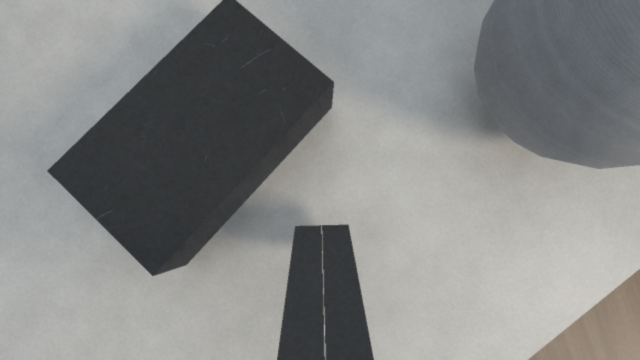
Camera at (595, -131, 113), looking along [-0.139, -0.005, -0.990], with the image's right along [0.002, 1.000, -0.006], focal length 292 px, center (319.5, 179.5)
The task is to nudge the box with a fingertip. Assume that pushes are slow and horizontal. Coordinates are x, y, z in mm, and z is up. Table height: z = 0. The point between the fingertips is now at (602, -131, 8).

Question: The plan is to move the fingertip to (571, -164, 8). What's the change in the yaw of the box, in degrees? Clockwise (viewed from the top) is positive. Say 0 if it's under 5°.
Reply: 0
